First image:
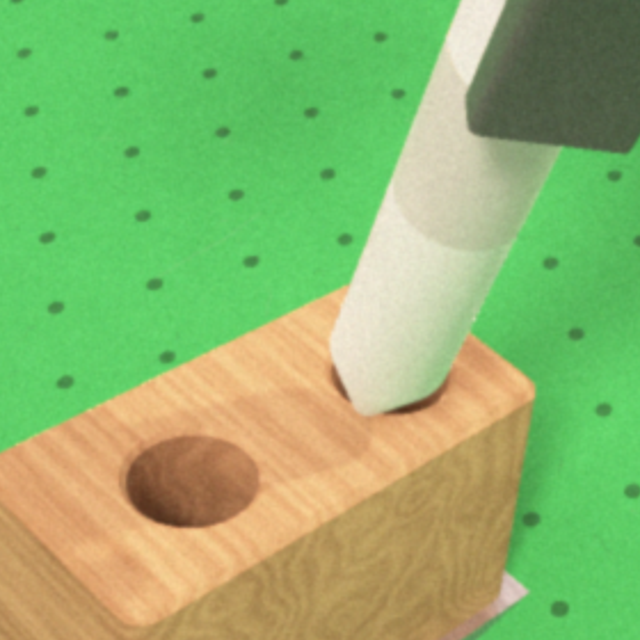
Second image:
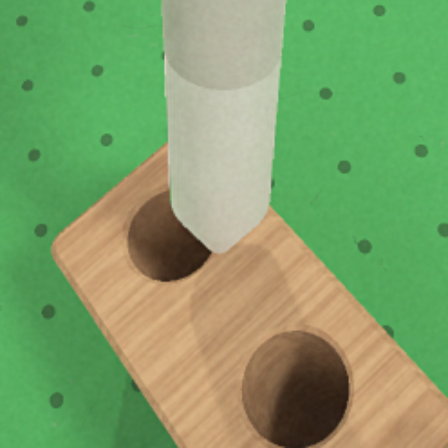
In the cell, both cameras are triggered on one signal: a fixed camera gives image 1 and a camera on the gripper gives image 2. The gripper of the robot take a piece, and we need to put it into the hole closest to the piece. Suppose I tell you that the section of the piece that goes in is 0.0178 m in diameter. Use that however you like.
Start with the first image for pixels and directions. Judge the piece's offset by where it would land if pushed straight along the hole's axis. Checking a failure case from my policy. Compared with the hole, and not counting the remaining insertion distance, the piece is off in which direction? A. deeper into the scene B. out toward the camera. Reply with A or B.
B
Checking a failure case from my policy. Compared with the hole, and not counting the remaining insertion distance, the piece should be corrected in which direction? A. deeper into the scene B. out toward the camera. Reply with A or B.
A
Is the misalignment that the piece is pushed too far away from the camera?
No
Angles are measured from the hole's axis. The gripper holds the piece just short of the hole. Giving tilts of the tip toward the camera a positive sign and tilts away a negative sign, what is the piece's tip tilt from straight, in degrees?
-16°
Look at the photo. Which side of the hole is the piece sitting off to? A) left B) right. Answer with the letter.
A
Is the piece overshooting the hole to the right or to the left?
left
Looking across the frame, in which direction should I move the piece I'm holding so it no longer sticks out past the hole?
To the right.
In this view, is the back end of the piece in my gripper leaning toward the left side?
No
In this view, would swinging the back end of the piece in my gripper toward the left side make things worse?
No
